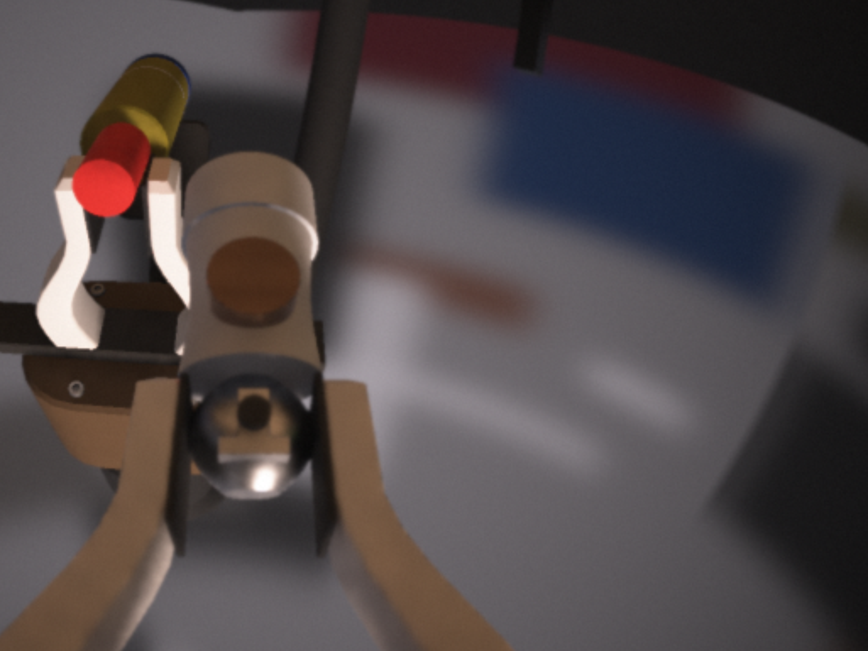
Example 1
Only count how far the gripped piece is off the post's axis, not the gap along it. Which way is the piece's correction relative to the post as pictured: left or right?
Left

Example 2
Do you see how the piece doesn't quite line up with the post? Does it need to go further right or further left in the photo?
It needs to go further left.

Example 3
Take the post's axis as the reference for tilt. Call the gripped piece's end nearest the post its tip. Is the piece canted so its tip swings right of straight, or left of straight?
Left

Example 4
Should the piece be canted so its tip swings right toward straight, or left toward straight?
Right

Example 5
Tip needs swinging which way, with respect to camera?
Away from the camera.

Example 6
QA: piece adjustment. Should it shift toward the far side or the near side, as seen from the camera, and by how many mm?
Far side, 10.5 mm

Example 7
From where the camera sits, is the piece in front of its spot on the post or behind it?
in front

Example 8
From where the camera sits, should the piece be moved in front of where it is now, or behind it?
behind
